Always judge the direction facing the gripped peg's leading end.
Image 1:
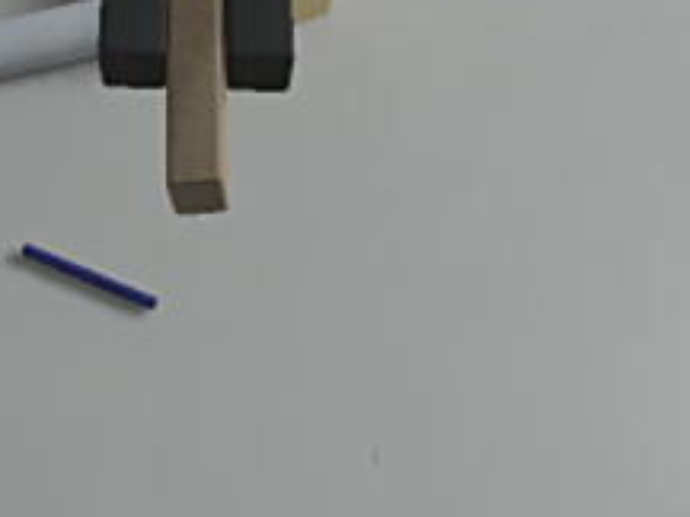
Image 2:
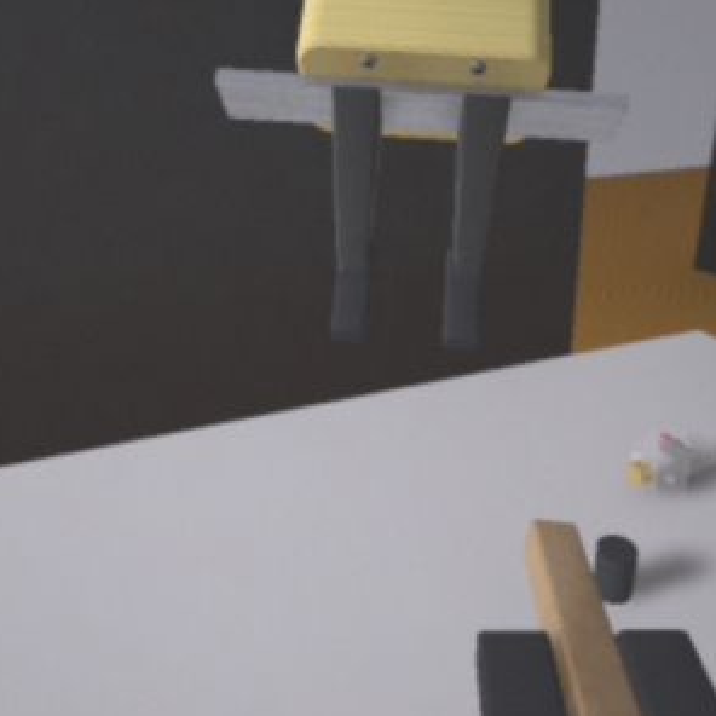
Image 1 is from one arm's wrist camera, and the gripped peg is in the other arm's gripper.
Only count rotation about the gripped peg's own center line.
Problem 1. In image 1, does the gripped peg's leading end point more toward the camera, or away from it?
Toward
